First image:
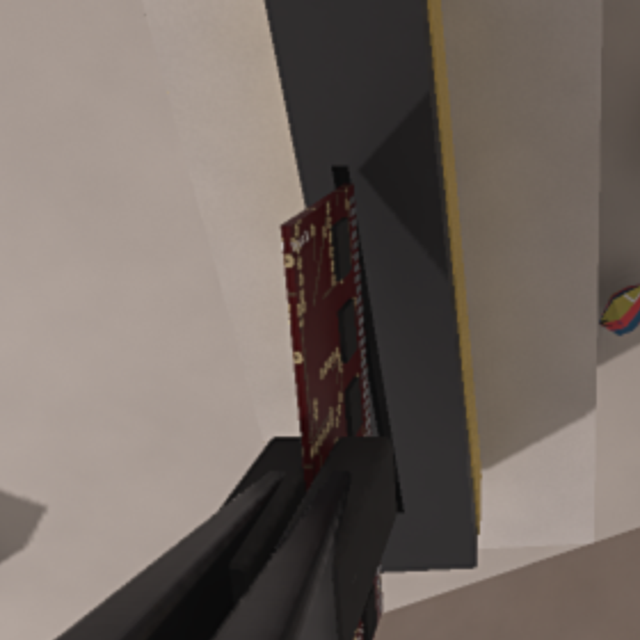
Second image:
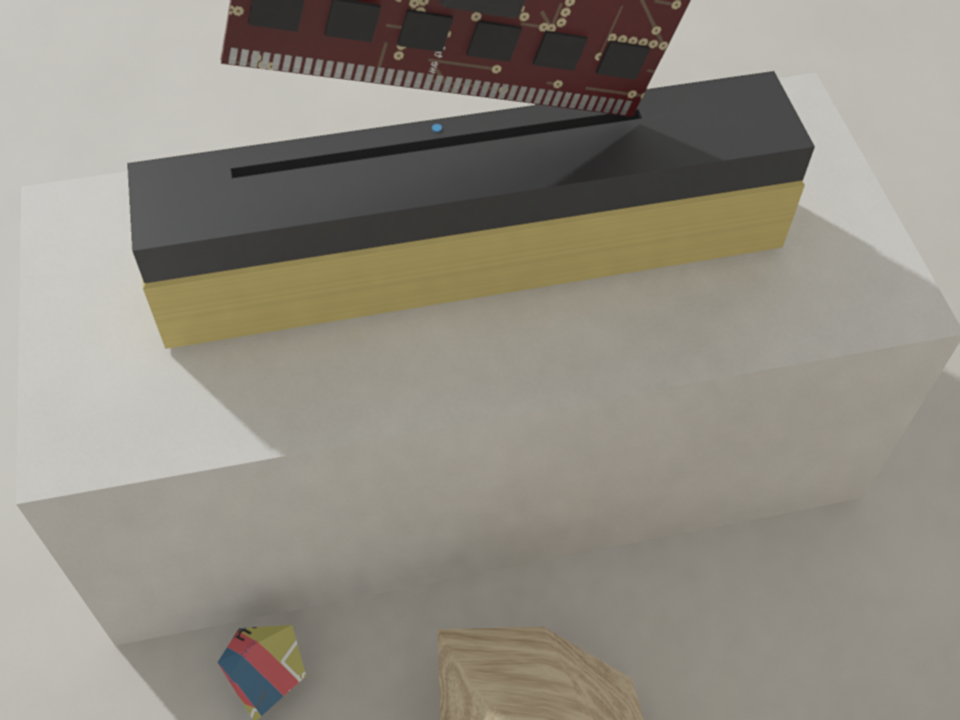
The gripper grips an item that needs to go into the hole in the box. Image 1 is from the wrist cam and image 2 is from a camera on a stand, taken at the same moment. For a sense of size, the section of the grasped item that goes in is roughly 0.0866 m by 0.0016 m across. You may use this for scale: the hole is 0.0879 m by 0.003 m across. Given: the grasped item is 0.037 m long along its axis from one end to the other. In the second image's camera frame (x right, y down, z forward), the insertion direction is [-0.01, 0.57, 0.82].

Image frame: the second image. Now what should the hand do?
Swing the item's back end 17° to the left and 6° toward the viewer, pivoting on its leading end. Then slide it straight in.
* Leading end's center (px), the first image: (365, 411)
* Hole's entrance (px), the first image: (372, 363)
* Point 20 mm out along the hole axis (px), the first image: (359, 430)
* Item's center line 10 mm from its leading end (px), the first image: (353, 434)
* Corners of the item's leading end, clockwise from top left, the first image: (345, 195), (354, 195), (383, 599), (375, 599)
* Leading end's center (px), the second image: (440, 90)
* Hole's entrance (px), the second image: (440, 142)
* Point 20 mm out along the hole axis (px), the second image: (439, 68)
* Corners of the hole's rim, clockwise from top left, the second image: (234, 167), (635, 109), (639, 119), (235, 178)
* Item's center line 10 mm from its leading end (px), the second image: (454, 48)
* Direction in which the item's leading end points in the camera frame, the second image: [-0.30, 0.63, 0.71]
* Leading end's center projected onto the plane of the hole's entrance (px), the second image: (441, 144)
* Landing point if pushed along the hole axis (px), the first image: (374, 363)

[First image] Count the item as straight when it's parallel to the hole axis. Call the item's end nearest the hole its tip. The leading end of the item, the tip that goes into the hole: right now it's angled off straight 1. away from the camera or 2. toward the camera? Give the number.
1

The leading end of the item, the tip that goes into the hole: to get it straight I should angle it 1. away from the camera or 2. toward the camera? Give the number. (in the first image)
2
